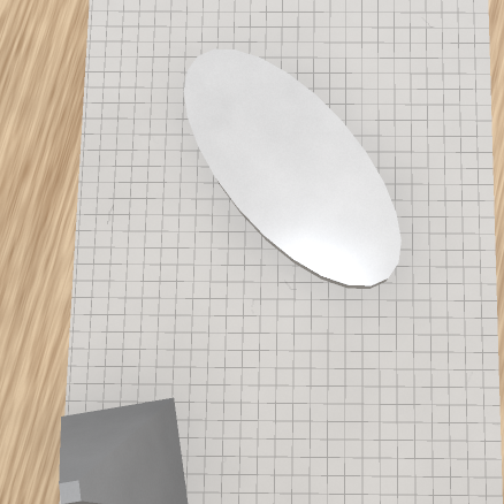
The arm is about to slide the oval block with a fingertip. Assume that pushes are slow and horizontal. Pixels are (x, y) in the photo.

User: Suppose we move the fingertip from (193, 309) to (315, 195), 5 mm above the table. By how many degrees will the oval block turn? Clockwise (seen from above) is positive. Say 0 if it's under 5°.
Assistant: -25
